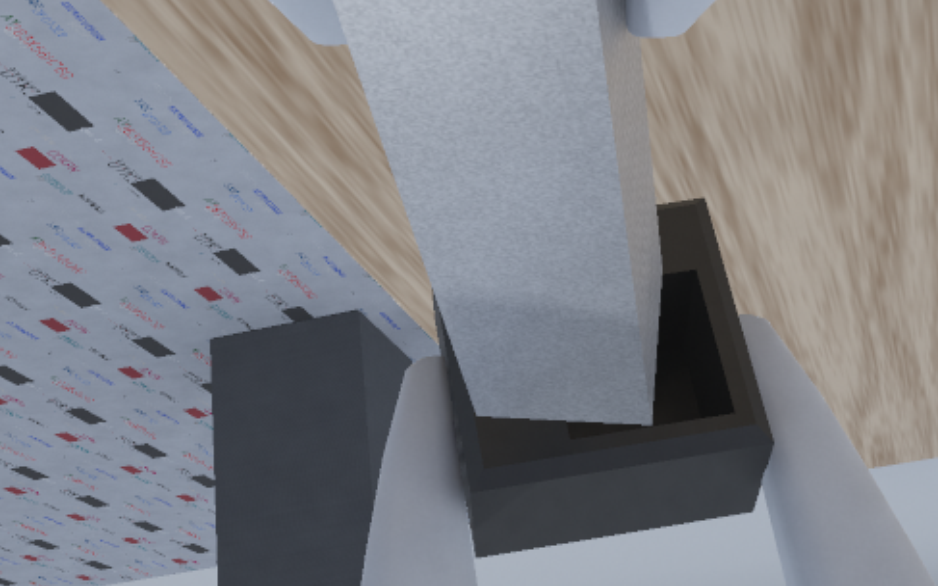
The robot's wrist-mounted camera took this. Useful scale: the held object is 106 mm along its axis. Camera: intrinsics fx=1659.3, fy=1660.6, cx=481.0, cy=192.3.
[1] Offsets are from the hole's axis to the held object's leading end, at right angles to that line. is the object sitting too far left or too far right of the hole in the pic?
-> too far left

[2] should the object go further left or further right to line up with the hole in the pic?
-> further right

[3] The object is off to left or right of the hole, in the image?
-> Left

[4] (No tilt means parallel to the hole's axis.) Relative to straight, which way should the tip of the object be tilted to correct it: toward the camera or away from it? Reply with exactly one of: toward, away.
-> toward

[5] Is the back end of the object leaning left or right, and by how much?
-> Left, 7°

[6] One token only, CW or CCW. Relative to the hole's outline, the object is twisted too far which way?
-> CW

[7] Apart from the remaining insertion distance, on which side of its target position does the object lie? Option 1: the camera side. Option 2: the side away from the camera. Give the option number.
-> 1

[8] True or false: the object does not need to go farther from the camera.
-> False

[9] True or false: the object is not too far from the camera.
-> True
